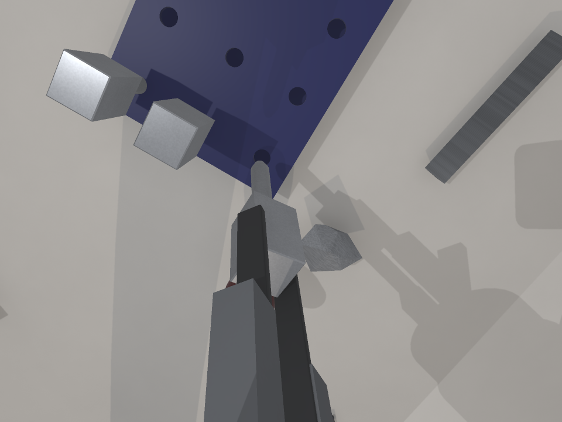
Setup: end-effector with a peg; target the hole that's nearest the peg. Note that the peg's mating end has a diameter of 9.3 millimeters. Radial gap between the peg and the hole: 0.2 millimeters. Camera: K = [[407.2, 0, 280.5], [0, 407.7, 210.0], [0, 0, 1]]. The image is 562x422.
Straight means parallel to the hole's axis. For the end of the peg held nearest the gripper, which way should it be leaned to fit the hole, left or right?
left

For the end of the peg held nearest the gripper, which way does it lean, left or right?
right

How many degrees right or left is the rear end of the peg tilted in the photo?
7° right.

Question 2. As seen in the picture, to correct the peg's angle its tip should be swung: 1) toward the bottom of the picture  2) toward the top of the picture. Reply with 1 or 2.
1

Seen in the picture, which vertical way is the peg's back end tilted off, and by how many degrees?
Down, 19°
